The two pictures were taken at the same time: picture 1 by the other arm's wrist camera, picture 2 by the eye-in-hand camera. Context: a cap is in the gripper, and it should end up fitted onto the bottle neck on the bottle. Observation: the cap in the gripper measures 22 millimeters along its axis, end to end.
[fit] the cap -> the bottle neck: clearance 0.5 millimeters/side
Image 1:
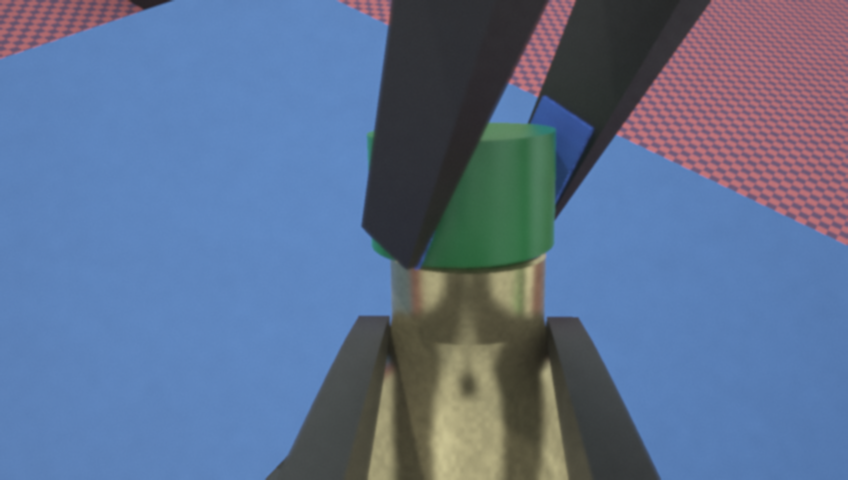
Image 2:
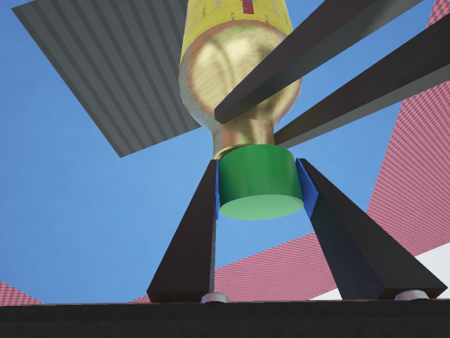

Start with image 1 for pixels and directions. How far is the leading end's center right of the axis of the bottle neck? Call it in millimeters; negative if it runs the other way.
-1.0

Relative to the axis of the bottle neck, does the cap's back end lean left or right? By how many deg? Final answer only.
1° left
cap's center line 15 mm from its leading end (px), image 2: (259, 194)
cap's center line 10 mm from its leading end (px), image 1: (461, 192)
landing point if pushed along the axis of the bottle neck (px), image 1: (462, 256)
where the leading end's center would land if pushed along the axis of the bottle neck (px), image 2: (255, 160)

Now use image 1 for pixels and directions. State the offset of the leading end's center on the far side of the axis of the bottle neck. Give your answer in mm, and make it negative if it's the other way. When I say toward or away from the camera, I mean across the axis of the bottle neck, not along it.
-5.7

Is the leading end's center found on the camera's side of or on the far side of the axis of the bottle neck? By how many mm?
5.7 mm to the camera's side
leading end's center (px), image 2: (255, 165)
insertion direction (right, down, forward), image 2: [-0.01, -0.88, 0.47]
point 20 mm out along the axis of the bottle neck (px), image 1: (467, 151)
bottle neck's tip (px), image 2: (244, 163)
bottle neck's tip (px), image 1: (467, 249)
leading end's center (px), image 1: (462, 243)
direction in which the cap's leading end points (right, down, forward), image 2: [-0.03, -0.88, 0.47]
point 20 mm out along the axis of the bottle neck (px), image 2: (246, 201)
